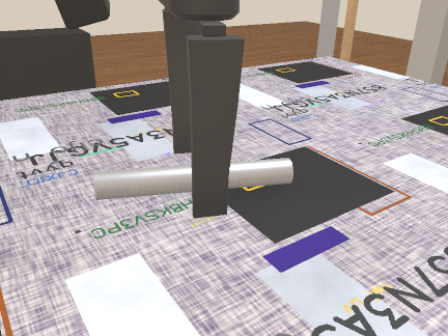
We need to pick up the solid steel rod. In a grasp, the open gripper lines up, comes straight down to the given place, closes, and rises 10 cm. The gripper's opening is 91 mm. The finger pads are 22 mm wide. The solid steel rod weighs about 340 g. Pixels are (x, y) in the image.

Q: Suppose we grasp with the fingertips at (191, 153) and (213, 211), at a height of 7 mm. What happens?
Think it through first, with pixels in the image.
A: Way in: clear.
The fingers overlap it by 13 mm from their tips.
Width at the pads: 19 mm
Once gripped, the pads press on it head-on.
Weight: about 340 g
Center of mass: (197, 177), 3 mm horizontally from the middle of where it's gripped
The pads can hold that.
Answer: It's held firmly, and lifts cleanly.
